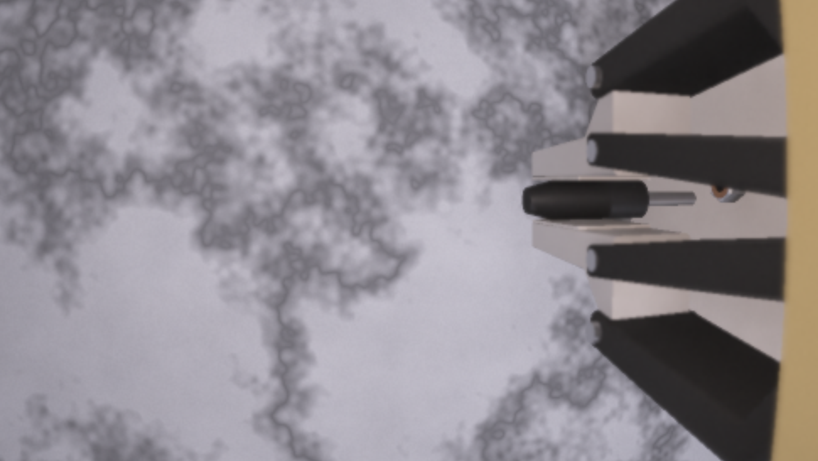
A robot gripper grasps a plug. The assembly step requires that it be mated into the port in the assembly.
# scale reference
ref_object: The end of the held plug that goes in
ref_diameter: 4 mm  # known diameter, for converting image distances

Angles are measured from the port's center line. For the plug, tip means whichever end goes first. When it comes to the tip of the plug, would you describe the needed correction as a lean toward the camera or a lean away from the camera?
Away
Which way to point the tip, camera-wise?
Away from the camera.
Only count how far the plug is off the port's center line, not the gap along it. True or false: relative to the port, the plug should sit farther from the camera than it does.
True
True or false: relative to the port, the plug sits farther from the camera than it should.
False
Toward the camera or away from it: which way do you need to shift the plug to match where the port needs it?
Away
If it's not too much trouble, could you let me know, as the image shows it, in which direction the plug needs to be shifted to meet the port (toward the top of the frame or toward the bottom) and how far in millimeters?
Toward the top of the frame, 3.8 mm
